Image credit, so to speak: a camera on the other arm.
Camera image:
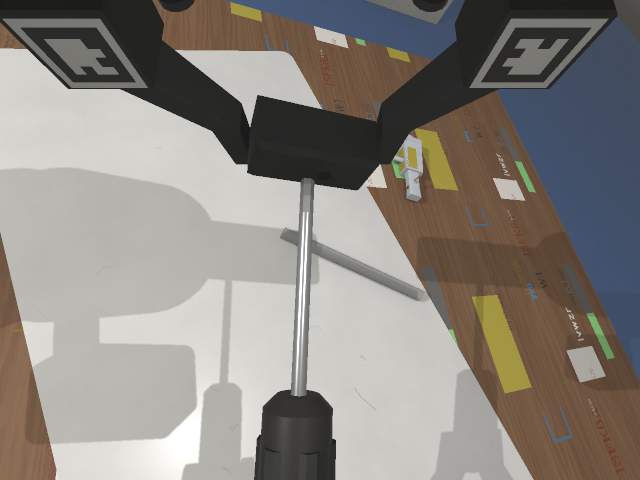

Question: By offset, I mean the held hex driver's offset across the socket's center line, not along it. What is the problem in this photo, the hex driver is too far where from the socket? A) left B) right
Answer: A

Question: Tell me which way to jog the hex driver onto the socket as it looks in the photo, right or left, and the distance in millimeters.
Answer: Right, 4.7 millimeters

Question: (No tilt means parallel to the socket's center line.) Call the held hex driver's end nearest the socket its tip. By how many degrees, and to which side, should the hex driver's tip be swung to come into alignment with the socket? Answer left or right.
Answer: 4 degrees, left

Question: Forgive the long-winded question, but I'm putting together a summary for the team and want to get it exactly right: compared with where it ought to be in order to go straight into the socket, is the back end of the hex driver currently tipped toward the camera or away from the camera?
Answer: Away

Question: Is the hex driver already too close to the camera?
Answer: Yes

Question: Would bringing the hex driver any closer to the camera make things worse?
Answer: Yes

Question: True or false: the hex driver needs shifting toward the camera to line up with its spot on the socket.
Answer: False
